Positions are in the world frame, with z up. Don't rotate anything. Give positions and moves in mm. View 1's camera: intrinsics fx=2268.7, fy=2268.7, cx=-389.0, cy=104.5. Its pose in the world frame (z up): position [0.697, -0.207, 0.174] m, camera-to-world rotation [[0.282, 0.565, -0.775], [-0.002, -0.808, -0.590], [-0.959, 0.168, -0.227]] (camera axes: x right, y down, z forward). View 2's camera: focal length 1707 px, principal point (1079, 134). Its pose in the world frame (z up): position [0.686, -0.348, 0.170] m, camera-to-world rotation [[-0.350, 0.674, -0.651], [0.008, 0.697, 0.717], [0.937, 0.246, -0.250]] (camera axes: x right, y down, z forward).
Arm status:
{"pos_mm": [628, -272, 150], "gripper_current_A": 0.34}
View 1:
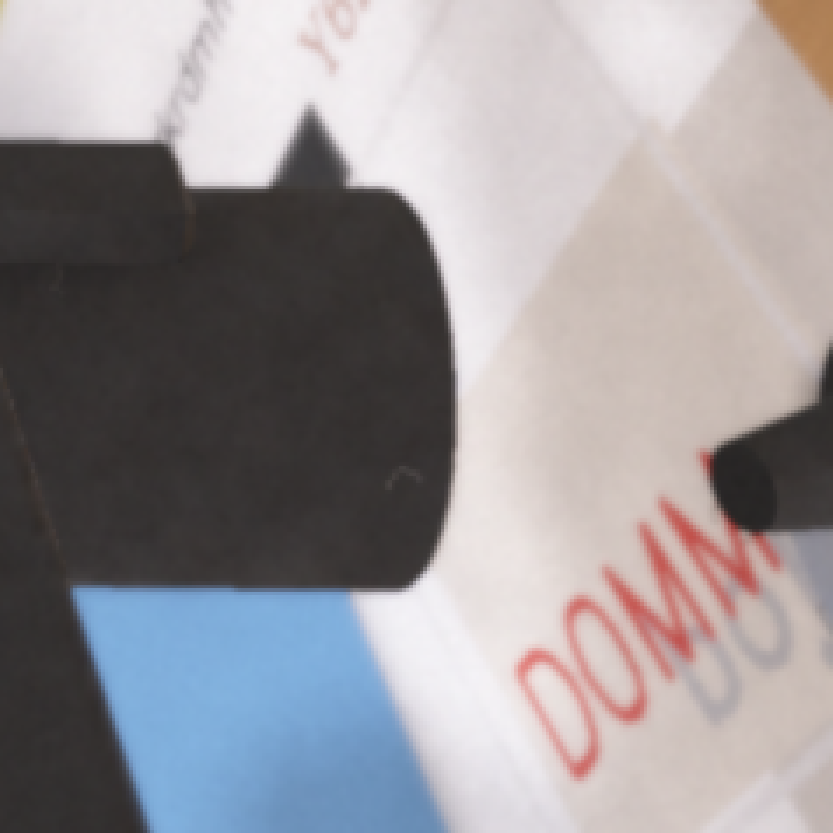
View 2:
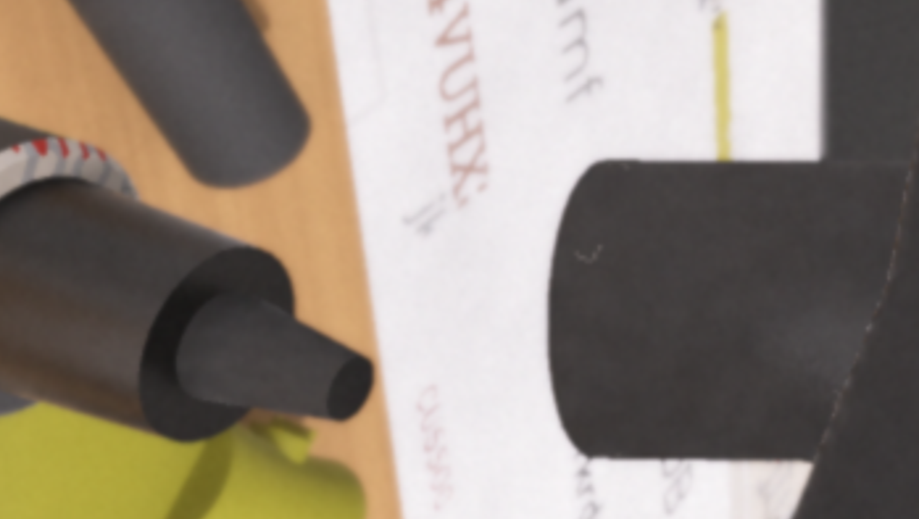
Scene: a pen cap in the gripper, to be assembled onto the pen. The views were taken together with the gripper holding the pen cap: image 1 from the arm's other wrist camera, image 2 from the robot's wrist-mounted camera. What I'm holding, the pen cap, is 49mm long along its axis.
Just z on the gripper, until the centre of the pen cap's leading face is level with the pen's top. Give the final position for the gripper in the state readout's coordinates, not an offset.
[628, -272, 140]
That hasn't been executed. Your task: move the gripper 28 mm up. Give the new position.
[628, -272, 178]
